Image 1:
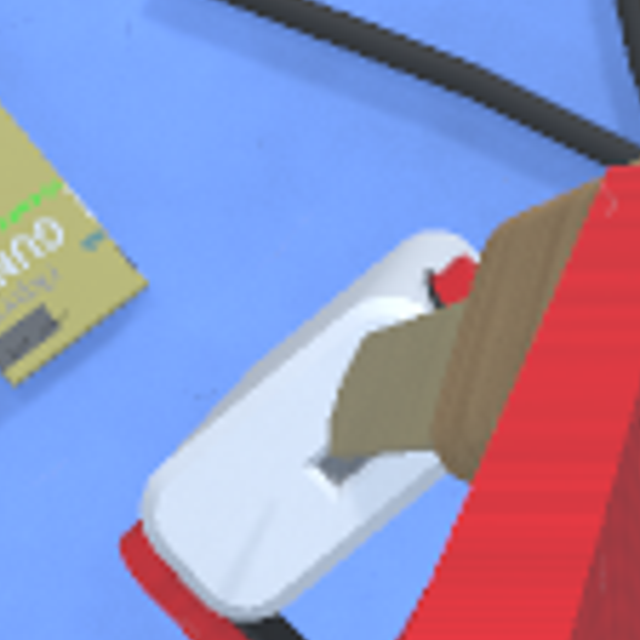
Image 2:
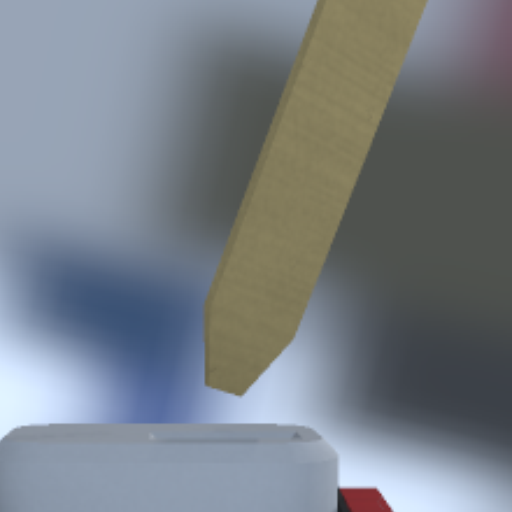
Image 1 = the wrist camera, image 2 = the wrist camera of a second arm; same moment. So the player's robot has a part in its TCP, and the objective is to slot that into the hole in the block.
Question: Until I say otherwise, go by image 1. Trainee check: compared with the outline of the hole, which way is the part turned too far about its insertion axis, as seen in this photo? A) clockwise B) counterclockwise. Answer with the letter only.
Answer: B
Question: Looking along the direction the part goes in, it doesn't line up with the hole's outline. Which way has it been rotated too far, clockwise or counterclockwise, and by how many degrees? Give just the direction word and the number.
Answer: counterclockwise 32
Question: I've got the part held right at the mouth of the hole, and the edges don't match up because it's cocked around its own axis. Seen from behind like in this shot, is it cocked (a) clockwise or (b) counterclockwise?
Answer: b
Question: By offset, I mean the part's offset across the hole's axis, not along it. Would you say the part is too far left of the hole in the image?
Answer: Yes
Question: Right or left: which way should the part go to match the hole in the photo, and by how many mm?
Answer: Right, 3.4 mm
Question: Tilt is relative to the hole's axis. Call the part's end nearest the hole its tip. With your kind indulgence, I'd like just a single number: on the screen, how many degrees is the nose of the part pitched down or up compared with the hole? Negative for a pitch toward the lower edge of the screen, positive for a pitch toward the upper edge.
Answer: -12°
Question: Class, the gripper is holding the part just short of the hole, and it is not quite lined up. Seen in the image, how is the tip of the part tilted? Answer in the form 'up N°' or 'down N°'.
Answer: down 12°
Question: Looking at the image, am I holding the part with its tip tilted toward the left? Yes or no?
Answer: Yes
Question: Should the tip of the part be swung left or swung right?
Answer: It should be swung right.
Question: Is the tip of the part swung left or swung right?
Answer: It's swung left.
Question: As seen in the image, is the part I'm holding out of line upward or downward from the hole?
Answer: upward
